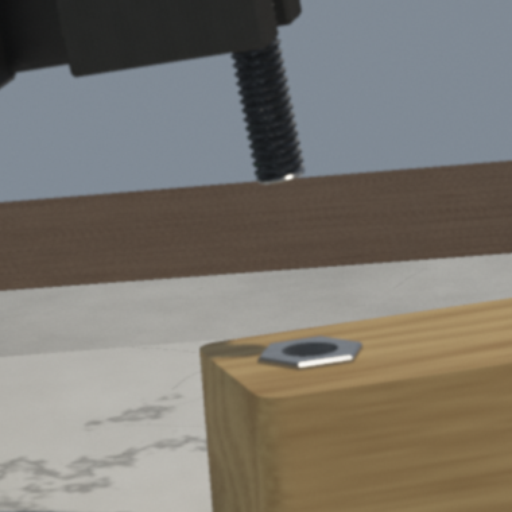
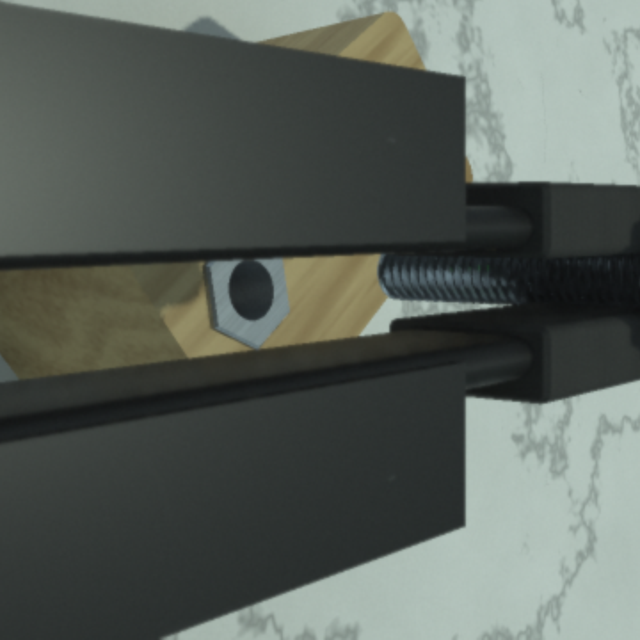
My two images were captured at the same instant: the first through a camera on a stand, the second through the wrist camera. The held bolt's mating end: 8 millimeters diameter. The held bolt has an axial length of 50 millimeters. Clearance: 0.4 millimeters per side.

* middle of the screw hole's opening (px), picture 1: (309, 349)
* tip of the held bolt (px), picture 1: (280, 176)
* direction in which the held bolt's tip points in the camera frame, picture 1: [0.24, 0.91, 0.32]
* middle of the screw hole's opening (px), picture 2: (251, 289)
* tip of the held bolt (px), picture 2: (396, 270)
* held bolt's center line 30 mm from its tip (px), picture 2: (589, 276)
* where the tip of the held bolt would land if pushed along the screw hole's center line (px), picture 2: (236, 289)
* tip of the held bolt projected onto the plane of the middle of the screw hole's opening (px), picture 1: (292, 348)
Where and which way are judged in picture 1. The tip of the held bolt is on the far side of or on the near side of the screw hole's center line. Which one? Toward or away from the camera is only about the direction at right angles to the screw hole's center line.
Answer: far side
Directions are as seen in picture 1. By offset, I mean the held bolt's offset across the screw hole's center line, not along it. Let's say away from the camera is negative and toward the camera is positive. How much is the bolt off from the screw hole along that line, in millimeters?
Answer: -1.0 mm
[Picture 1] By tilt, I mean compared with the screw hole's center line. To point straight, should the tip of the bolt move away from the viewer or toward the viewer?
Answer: toward
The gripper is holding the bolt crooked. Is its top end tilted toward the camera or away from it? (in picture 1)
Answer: toward
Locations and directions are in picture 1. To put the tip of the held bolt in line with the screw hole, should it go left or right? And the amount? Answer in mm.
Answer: right, 2.7 mm
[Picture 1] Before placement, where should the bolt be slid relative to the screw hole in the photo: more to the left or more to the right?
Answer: It should be slid more to the right.
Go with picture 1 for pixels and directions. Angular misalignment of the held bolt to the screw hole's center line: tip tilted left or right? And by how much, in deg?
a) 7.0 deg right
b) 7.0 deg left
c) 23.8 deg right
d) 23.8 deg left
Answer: a
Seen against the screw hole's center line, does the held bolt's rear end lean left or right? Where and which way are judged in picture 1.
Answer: left
